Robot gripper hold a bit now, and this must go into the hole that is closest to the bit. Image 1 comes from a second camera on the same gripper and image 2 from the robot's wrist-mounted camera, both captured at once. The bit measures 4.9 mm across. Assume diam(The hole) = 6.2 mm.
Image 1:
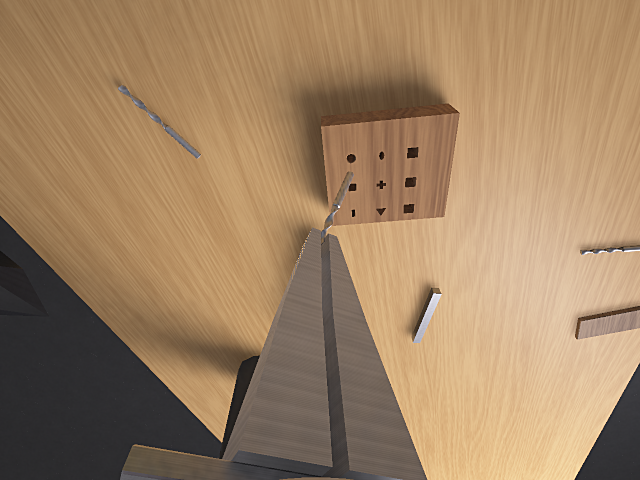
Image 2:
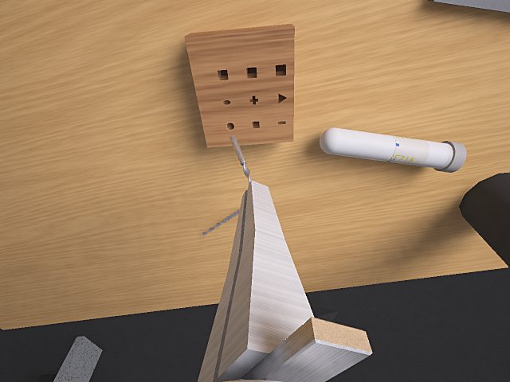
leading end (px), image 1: (350, 173)
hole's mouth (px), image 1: (351, 158)
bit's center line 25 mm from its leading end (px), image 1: (338, 201)
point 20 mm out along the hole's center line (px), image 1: (353, 170)
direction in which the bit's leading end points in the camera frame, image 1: [0.36, -0.80, 0.49]
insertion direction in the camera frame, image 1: [0.00, -0.59, 0.80]
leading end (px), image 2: (232, 136)
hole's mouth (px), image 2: (230, 126)
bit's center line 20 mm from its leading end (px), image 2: (239, 154)
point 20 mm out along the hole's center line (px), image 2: (228, 136)
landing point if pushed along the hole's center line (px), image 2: (233, 128)
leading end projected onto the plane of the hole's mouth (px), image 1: (348, 162)
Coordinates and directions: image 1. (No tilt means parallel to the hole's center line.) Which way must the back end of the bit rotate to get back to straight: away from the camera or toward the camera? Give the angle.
Toward the camera, 17.1°
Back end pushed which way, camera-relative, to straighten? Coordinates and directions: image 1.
Toward the camera.
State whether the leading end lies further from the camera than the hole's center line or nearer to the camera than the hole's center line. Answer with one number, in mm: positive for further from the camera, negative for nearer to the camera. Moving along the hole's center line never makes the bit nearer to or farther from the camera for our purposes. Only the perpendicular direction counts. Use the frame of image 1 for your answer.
+2.7
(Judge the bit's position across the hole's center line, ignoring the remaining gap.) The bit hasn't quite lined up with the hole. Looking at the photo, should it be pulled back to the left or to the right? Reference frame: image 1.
It should be pulled back to the right.
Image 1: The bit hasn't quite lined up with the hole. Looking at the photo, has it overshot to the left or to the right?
It has overshot to the left.
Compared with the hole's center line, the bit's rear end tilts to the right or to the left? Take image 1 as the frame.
left
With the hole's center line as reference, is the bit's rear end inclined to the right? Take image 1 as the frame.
no
